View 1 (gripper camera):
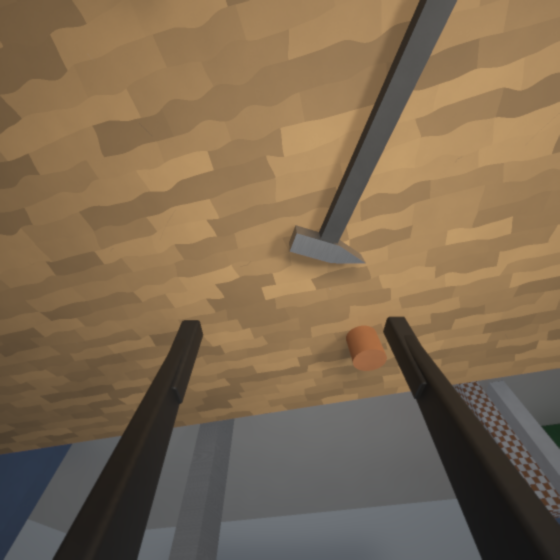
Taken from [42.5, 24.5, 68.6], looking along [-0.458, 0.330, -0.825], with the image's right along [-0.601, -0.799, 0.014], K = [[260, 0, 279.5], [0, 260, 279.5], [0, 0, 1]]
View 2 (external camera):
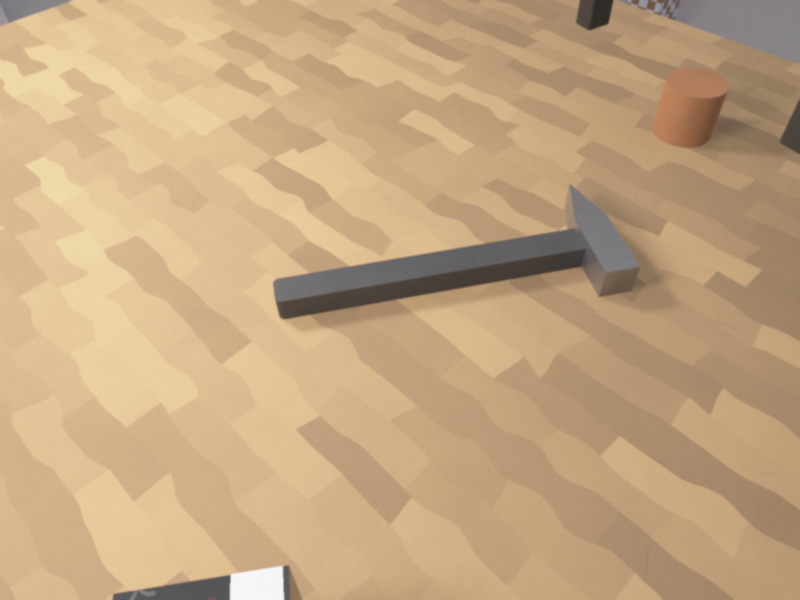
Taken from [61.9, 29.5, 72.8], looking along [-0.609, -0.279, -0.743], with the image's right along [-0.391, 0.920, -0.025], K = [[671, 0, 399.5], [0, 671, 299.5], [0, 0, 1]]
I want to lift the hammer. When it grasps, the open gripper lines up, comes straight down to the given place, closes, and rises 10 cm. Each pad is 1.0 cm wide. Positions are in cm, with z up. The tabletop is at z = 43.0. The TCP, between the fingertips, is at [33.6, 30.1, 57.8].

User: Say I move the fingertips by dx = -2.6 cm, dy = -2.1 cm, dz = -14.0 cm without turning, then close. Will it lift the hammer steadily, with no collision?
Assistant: Yes
